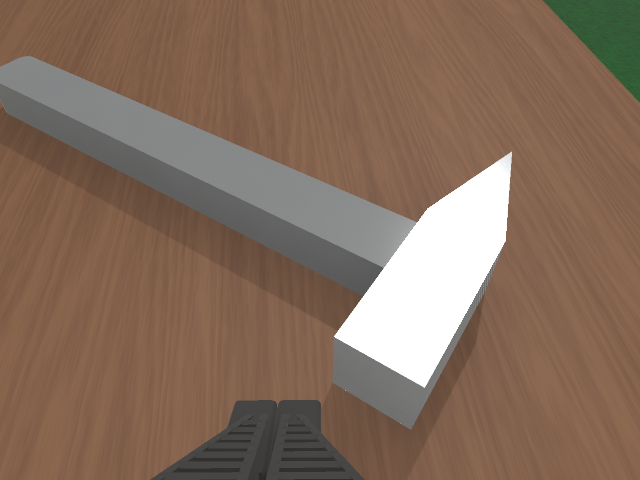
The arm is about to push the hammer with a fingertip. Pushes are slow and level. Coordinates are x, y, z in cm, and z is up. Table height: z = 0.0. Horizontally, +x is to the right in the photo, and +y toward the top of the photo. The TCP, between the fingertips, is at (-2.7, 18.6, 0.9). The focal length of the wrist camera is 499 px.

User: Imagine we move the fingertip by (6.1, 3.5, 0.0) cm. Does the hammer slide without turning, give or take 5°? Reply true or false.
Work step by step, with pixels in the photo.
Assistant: The push goes from (278, 415) to (508, 291).
In the photo, it goes mostly right.
The center of mass is at (395, 264).
The push's line passes below the center of mass.
Pushing right, below the center of mass, turns it counterclockwise.
Answer: false

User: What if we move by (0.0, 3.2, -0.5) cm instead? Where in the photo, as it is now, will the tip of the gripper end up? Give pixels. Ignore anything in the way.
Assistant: (285, 311)

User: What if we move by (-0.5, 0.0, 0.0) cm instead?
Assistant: (257, 415)
